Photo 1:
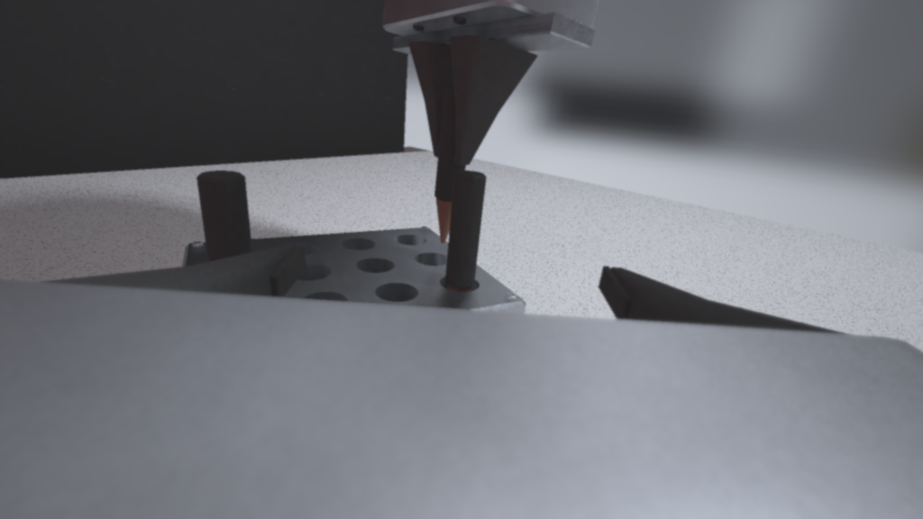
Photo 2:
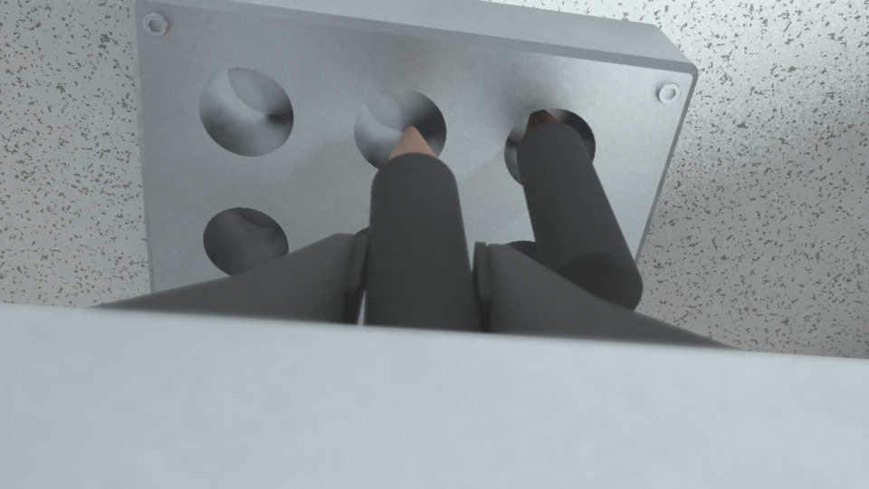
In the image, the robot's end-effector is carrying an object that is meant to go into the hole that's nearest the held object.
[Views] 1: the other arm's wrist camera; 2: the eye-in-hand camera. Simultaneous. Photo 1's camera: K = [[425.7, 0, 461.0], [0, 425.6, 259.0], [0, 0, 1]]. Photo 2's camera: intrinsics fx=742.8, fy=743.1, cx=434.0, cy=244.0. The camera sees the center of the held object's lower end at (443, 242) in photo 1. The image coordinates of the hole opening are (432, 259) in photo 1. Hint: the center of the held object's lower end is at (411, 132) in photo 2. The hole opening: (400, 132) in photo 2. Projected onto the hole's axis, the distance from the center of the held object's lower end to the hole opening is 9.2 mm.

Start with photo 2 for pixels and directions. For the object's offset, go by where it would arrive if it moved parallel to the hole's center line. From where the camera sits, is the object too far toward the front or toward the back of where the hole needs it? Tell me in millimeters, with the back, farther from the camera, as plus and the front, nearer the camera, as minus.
-4.2 mm
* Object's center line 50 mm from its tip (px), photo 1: (454, 140)
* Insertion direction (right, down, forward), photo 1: [-0.09, 0.93, 0.37]
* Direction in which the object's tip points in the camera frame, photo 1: [-0.12, 0.91, 0.40]
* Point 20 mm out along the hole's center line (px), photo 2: (395, 178)
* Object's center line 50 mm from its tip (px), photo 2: (419, 288)
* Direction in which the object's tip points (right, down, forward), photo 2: [-0.05, -0.52, 0.86]
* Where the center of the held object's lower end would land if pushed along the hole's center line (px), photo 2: (412, 113)
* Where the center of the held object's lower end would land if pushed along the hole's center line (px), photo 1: (441, 259)
